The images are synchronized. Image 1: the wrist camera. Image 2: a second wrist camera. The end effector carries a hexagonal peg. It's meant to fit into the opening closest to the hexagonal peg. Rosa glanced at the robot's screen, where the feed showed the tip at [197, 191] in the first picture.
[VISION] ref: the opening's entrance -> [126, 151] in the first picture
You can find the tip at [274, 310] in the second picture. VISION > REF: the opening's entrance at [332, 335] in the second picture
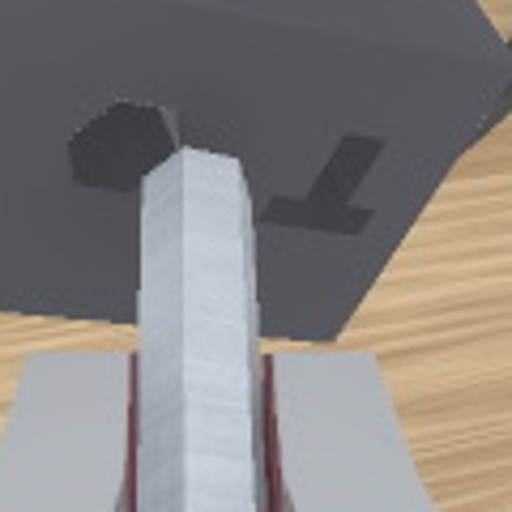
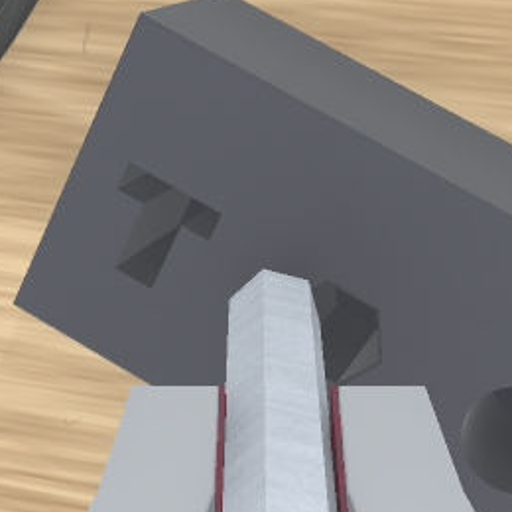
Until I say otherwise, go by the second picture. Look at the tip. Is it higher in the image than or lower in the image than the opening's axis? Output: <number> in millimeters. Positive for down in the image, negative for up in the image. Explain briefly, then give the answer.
Tip at [274, 310], opening at [332, 335]
Gap along the axis ≈ 4.3 mm
Pushed straight in, it lands at [283, 302]
Its miss has a component of 28.8 px up in the image
Scale that way ≈ 6.96 px/mm
Offset = 28.8 / 6.96 = 4.1 mm
=> -4.1
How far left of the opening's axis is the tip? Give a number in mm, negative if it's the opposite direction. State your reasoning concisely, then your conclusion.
Tip at [274, 310], opening at [332, 335]
Gap along the axis ≈ 4.3 mm
Pushed straight in, it lands at [283, 302]
Its miss has a component of 48.9 px left
Scale that way ≈ 7.04 px/mm
Offset = 48.9 / 7.04 = 6.9 mm
=> +6.9
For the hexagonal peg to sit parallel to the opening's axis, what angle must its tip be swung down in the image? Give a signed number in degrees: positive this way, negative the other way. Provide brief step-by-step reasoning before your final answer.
Tip at [274, 310]
30 mm back along its center line: [277, 416]
If it were straight, that would be at [201, 383]
The difference has a component of 29.5 px down in the image
At about 8.13 px/mm, that's 29.5 / 8.13 = 3.6 mm
Its rear end leans asin(3.6 / 30) = 7° that way, so its tip points up in the image
=> +7
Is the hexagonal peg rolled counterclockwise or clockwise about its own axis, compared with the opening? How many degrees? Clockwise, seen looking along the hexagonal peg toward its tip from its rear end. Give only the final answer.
counterclockwise, 9°
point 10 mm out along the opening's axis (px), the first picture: [152, 213]
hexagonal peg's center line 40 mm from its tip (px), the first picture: [201, 453]
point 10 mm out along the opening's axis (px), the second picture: [313, 358]
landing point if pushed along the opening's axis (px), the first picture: [185, 165]
